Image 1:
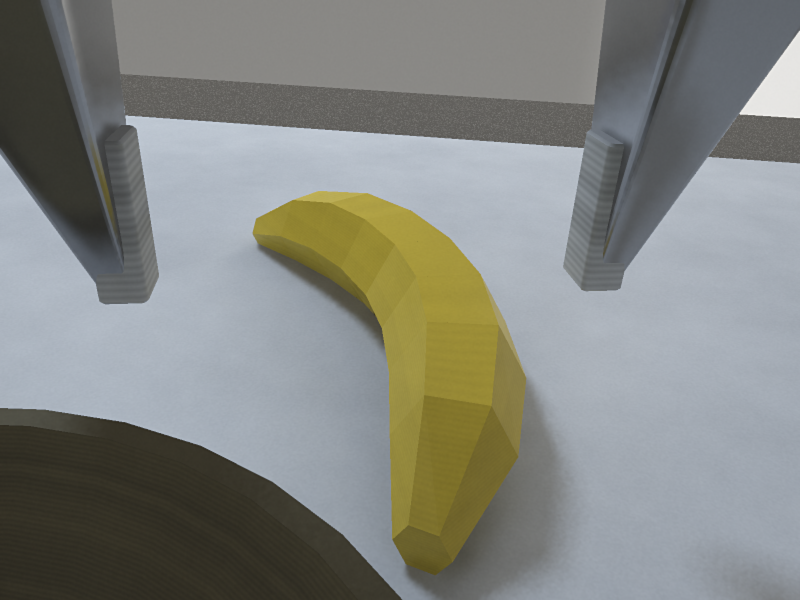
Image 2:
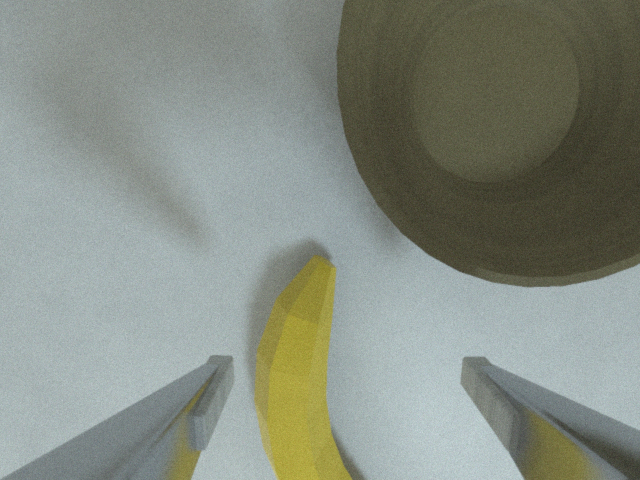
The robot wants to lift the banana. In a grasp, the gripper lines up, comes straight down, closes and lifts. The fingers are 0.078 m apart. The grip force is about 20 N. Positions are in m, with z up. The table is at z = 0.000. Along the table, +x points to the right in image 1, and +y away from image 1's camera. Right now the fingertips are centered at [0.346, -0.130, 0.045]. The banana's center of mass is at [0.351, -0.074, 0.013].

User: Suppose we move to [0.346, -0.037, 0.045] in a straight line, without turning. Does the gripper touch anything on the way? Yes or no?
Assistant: No
